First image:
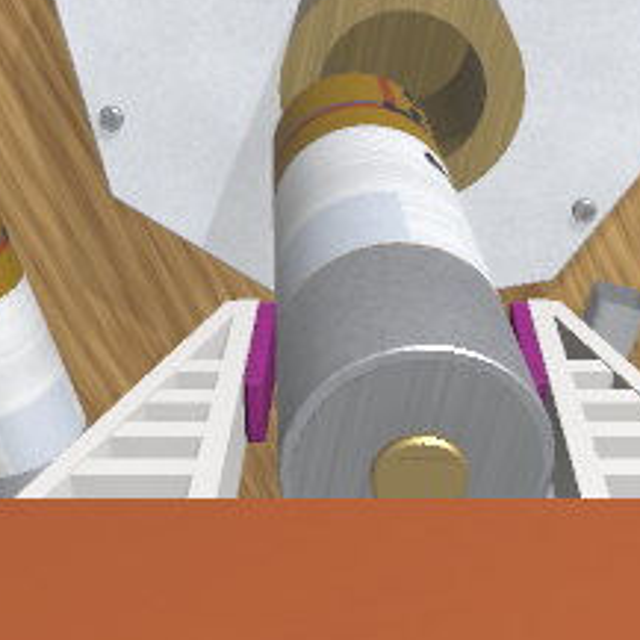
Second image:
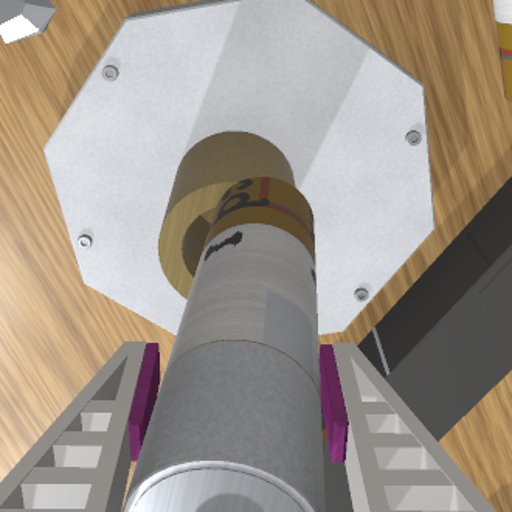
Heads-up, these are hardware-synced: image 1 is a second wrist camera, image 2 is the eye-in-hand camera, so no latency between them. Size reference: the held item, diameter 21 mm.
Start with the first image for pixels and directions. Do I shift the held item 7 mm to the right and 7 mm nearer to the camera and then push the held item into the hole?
Not yet. Swing the held item's rear end 5 degrees to the left, pivoting on its tip. Then make that move, and slide it straight in.

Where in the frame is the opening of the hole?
[402, 92]

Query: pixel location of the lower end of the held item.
[352, 148]

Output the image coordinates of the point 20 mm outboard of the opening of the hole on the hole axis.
[406, 145]

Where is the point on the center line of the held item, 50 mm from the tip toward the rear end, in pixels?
[391, 337]

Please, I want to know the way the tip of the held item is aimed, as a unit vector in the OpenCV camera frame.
[-0.09, -0.36, 0.93]

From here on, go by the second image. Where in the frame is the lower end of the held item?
[263, 222]

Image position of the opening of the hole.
[232, 250]

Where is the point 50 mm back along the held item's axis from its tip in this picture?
[240, 396]

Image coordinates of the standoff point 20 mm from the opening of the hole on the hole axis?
[230, 305]

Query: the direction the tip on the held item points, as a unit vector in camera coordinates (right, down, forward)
[0.09, -0.33, 0.94]

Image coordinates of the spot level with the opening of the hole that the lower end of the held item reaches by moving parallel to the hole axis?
[263, 219]

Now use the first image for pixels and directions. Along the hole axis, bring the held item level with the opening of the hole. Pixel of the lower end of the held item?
[352, 145]

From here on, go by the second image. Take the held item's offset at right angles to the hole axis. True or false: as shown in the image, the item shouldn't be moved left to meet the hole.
False

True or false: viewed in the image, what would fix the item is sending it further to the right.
False
